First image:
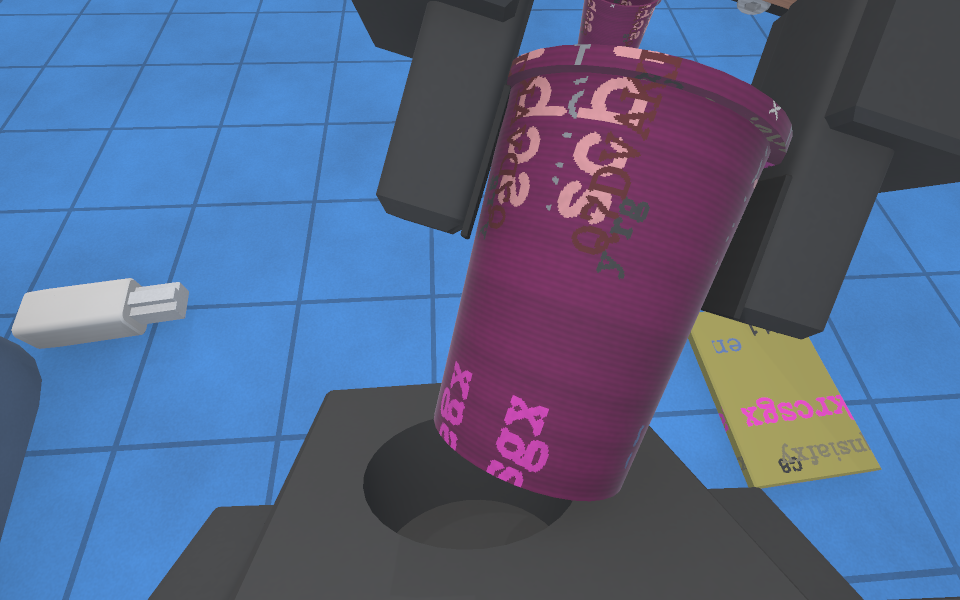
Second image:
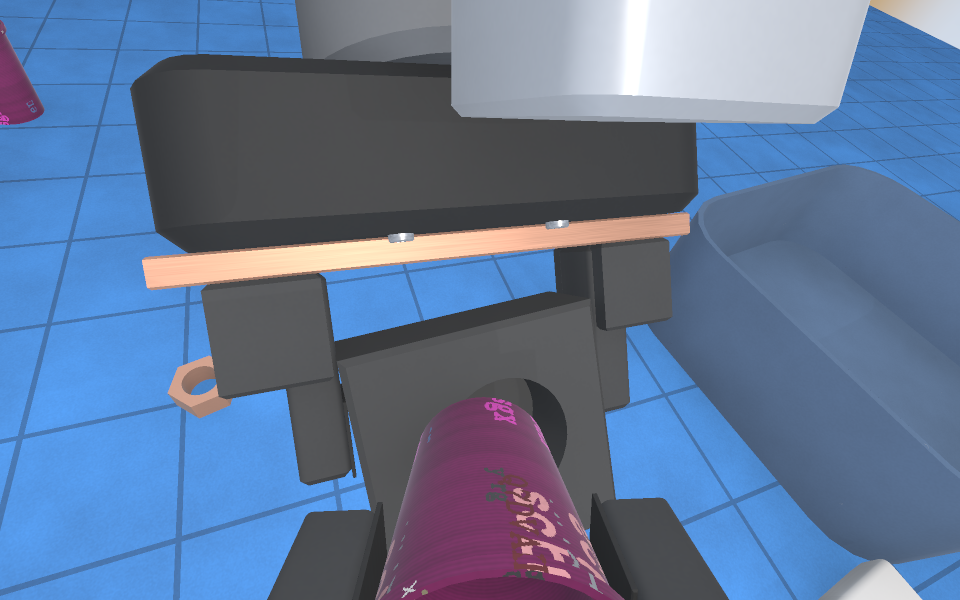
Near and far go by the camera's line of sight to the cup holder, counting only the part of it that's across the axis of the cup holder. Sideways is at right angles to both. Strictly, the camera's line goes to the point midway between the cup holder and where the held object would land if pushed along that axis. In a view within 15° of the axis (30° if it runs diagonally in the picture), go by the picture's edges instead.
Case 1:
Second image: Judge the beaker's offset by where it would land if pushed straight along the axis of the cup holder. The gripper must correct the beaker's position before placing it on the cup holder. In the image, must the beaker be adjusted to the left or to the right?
To the right
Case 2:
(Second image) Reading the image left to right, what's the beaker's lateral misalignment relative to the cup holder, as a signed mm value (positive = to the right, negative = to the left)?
-6 mm
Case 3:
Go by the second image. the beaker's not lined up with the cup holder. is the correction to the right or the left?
to the right
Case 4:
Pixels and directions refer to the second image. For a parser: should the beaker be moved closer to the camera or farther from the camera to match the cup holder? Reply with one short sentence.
It should be moved farther from the camera.
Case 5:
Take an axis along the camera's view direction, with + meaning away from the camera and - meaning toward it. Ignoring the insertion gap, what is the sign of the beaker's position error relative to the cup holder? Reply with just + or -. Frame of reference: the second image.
-
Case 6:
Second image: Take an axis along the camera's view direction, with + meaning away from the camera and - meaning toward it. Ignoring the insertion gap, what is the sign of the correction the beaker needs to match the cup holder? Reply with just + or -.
+
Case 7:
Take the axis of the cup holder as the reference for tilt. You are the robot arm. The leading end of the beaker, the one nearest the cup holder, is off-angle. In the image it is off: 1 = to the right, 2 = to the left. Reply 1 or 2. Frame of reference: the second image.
1
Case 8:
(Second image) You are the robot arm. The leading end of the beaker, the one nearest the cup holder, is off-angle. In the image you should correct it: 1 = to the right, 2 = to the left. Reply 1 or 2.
2
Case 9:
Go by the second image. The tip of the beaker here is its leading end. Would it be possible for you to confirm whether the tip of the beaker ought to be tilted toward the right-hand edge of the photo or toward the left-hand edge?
It ought to be tilted toward the left-hand edge.
